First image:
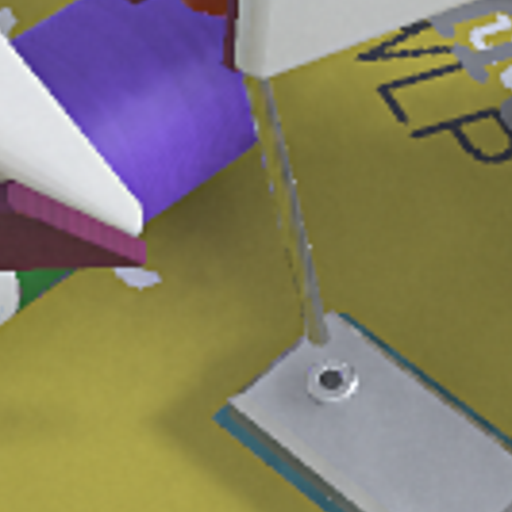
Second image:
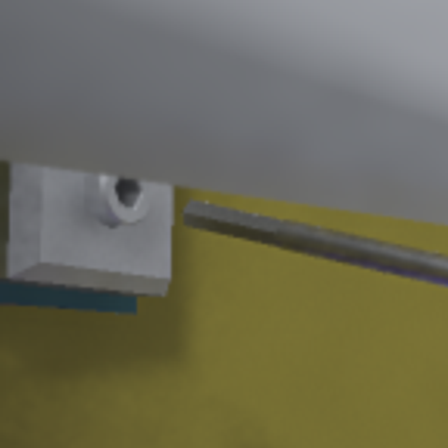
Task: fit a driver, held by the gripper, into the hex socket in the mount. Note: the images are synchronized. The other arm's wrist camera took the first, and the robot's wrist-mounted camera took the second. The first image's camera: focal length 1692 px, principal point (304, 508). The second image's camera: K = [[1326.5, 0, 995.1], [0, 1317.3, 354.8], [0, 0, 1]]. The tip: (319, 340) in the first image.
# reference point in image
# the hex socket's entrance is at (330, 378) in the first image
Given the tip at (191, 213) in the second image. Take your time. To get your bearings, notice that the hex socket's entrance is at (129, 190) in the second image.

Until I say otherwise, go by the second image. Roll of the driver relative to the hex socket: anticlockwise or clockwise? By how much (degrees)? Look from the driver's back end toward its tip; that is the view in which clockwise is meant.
Unclear from this view: somewhere between 15.0° clockwise and 19.0° anticlockwise. A closer look or another angle would help.

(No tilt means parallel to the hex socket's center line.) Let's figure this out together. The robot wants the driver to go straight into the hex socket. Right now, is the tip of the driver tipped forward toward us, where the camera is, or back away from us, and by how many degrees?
Back away from us, 2.2 degrees.

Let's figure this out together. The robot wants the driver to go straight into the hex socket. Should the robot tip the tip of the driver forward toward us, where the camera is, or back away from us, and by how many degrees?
Forward toward us, 2.2 degrees.

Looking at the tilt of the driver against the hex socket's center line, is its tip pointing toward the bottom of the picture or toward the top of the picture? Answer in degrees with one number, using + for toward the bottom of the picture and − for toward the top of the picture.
-12.1

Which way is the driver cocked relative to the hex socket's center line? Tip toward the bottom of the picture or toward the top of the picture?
up

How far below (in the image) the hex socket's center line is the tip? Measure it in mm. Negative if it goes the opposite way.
+2

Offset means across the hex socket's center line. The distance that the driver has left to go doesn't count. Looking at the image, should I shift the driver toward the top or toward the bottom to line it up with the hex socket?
Shift it toward the top of the image.

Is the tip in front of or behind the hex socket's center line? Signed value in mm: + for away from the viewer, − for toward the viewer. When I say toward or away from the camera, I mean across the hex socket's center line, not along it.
-1
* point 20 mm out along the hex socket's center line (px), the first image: (329, 294)
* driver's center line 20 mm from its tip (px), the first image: (294, 235)
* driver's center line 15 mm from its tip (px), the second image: (331, 245)
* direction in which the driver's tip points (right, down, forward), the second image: [-0.97, -0.22, 0.06]
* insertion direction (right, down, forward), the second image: [-1.00, -0.01, 0.05]
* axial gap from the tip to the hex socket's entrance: 7 mm
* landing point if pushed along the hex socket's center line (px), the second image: (126, 213)
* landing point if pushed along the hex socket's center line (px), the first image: (320, 367)
